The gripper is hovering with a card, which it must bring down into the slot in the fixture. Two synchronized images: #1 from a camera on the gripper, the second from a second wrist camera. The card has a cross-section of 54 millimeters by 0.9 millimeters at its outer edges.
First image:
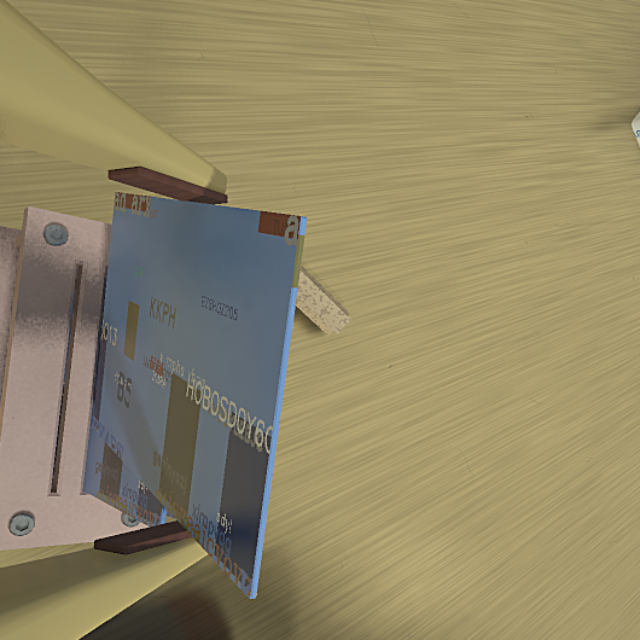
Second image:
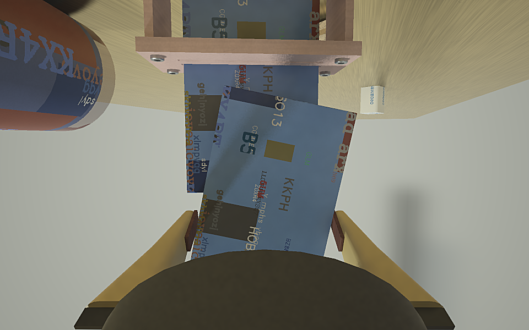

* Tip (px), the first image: (105, 312)
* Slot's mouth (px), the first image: (67, 377)
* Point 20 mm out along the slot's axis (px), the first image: (91, 379)
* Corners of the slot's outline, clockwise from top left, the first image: (77, 267), (83, 268), (57, 488), (51, 488)
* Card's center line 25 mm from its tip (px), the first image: (139, 333)
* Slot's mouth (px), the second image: (252, 61)
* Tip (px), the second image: (290, 99)
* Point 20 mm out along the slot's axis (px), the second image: (252, 114)
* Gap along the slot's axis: 13.6 mm
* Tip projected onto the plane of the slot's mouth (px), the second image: (291, 64)
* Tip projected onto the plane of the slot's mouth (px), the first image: (88, 314)
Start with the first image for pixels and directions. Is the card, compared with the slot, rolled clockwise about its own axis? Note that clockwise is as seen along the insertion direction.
No
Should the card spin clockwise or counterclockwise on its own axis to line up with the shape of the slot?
Clockwise
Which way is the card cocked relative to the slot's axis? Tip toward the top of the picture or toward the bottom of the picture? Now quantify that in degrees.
12 deg up
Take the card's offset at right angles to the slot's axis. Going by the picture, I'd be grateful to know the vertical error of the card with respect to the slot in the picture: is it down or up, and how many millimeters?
Up, 14.8 mm
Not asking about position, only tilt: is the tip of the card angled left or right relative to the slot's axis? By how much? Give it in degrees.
1 deg right
